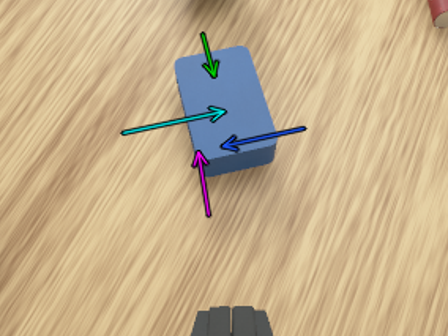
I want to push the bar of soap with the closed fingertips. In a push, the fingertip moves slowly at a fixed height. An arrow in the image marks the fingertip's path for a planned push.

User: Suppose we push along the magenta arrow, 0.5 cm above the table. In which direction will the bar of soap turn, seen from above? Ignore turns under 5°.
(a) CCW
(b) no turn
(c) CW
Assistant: c
